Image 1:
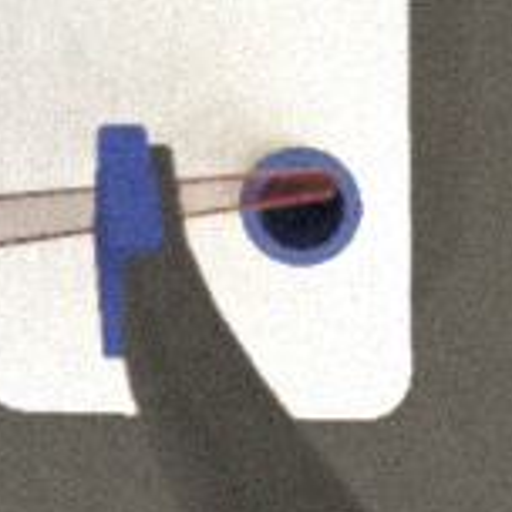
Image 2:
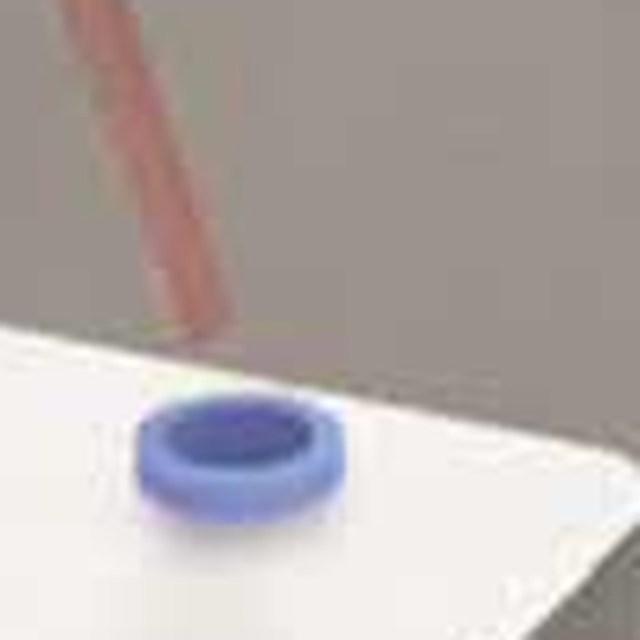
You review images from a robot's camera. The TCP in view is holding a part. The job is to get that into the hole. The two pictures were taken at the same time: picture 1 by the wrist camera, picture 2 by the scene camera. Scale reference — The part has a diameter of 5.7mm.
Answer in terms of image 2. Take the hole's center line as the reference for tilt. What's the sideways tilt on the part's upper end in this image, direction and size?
Left, 13°

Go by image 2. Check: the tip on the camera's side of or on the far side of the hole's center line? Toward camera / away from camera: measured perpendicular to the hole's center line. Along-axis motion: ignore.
Far side

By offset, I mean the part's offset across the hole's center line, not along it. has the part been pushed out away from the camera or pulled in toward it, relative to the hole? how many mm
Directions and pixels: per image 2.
pushed out away from the camera, 6 mm

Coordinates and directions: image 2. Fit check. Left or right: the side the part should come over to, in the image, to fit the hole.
Right

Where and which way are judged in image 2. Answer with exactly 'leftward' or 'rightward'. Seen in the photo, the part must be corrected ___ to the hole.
rightward

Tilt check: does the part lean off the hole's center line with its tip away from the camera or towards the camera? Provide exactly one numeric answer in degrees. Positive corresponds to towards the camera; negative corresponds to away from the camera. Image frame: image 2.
-17

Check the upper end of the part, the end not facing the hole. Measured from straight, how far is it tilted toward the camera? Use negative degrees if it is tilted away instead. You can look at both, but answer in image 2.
17°
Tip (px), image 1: [323, 182]
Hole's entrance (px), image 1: [300, 208]
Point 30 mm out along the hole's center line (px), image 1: [302, 231]
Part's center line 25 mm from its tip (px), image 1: [269, 188]
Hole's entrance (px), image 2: [238, 436]
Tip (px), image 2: [202, 325]
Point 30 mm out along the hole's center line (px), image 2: [229, 152]
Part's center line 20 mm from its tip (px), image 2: [151, 172]
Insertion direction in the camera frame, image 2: [0.01, 0.81, 0.59]
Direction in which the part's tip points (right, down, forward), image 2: [0.21, 0.59, 0.78]
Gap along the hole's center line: 9 mm
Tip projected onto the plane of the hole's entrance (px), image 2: [205, 410]
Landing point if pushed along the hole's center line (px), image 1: [322, 176]
